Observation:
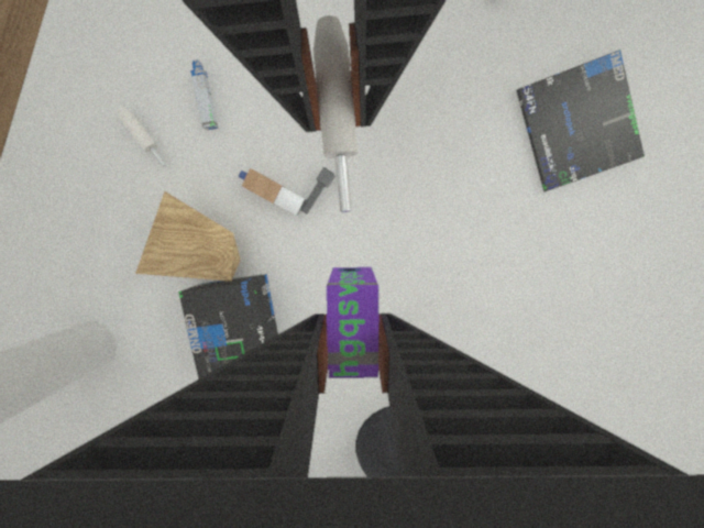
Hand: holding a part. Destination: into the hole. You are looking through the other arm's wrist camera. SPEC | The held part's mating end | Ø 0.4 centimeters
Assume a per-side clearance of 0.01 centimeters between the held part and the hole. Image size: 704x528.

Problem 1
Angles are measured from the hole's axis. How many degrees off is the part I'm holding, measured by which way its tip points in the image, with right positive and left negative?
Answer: 5°
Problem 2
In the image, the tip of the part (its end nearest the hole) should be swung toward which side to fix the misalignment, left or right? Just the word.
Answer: left
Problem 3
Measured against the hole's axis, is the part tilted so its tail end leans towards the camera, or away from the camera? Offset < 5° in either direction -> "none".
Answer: none
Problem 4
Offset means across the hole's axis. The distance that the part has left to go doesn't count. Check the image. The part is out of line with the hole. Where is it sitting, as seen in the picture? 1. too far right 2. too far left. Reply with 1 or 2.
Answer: 2
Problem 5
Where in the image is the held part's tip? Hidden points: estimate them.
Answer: (346, 212)
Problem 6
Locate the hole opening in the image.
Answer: (349, 269)
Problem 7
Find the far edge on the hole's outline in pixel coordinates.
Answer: (349, 268)
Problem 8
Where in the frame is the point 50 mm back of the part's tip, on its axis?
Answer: (330, 42)
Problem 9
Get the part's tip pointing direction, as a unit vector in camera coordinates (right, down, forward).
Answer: [0.09, 0.98, 0.17]
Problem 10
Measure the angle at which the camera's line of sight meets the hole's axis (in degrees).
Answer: 79°
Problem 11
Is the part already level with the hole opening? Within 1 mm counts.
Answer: no
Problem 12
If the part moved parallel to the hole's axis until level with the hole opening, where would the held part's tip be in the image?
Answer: (346, 270)
